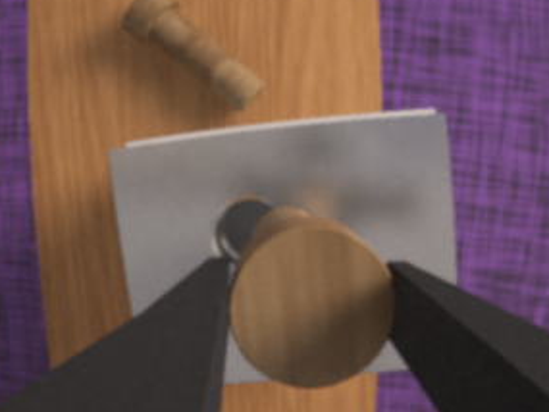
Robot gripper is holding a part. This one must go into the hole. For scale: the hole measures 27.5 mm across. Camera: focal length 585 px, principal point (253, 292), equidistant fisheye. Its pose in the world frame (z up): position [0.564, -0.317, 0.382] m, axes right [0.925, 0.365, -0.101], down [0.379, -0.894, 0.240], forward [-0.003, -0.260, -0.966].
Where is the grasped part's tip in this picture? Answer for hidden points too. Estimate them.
(286, 240)
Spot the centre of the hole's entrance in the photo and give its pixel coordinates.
(249, 235)
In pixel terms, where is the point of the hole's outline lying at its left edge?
(214, 234)
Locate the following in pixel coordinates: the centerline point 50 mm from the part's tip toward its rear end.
(296, 267)
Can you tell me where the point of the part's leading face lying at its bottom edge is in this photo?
(285, 268)
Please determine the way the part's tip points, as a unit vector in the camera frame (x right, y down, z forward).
[-0.01, -0.24, 0.97]
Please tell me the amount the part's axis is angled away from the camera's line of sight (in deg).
10°
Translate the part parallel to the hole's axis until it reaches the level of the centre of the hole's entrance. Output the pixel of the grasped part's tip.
(287, 236)
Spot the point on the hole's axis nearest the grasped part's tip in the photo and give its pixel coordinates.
(247, 238)
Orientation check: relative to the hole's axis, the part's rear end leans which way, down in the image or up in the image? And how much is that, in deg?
0°
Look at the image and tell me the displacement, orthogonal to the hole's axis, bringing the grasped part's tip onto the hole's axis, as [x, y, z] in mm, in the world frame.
[-13.7, -4.9, 0.0]
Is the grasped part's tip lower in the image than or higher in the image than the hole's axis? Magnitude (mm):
Lower, 0.5 mm
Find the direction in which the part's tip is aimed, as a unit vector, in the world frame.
[-0.10, -0.04, -0.99]
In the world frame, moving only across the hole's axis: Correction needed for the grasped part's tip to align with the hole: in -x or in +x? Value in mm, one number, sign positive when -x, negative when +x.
13.7
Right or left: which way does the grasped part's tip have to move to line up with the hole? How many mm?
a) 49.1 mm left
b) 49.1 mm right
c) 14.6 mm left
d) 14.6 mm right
c
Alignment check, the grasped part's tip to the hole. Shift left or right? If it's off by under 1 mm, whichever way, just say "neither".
Left
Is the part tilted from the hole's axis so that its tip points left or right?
Left
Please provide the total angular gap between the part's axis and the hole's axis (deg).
6°
